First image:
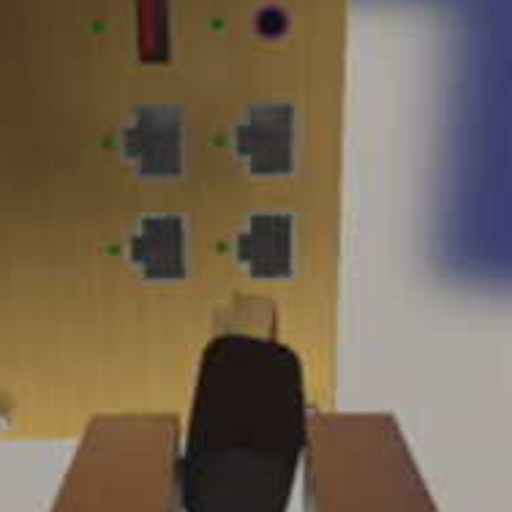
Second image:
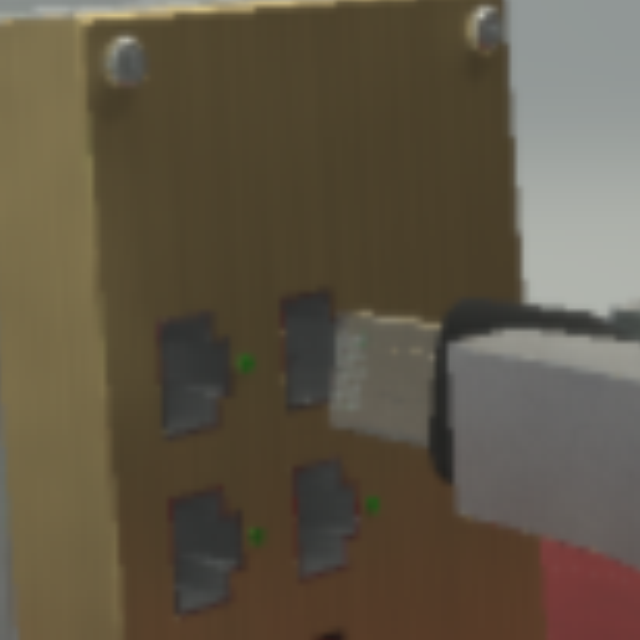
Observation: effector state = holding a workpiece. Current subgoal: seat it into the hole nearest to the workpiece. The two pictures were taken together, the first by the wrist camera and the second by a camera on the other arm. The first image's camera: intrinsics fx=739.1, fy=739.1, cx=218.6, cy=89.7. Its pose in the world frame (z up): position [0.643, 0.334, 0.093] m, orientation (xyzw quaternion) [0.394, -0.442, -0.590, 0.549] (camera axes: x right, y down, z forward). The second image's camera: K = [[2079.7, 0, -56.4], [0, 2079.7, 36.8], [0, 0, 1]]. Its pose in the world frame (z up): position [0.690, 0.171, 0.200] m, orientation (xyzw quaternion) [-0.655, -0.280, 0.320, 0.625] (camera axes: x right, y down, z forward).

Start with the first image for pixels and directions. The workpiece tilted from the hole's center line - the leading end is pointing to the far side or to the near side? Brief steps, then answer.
If it were straight, the workpiece would be seen about 35° from end-on
It's seen about 33° from end-on
Its back end leans 35 - 33 = 2° to the near side, so its leading end points to the far side
So: Far side

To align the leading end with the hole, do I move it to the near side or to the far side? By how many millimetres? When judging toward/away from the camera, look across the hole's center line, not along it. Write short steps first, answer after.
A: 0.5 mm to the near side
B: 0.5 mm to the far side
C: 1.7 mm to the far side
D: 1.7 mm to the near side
The first image: leading end at [247, 328], hole at [271, 246]
The second image: leading end at [353, 369], hole at [188, 375]
Let g be the gap along the axis, d the offset away from the first image's camera, and s the offset to the right in the first image
s ≈ -5.1 mm
In the first image it looks 11.2 mm out along the axis: 0.49 g + 0.87 d + 0.03 s = 11.2
In the second image it looks 16.7 mm out along the axis: 0.67 g - 0.26 d - 0.7 s = 16.7
Solving: g = 20.2 mm, d = 1.7 mm
So: D

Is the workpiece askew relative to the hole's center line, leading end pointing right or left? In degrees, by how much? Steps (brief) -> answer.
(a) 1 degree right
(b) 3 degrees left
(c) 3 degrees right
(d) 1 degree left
Leading end at [247, 328]
30 mm back along its center line: [240, 487]
If it were straight, that would be at [257, 496]
The difference has a component of 16.1 px left
At about 9.26 px/mm, that's 16.1 / 9.26 = 1.7 mm
Its back end leans asin(1.7 / 30) = 3° that way, so its leading end points right
So: c

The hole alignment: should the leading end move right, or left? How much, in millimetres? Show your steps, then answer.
Leading end at [247, 328], hole at [271, 246]
Gap along the axis ≈ 20.4 mm
Pushed straight in, it lands at [242, 256]
Its miss has a component of 29.4 px left
Scale that way ≈ 5.79 px/mm
Offset = 29.4 / 5.79 = 5.1 mm
So: Right, 5.1 mm

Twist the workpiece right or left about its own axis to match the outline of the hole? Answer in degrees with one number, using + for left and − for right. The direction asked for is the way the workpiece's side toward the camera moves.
11
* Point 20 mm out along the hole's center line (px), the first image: [280, 314]
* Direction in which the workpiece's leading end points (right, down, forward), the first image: [0.06, -0.26, 0.96]
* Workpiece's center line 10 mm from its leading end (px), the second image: [430, 383]
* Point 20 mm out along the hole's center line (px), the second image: [317, 395]
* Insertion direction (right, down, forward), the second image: [-0.57, 0.03, 0.82]
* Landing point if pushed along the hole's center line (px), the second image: [220, 350]
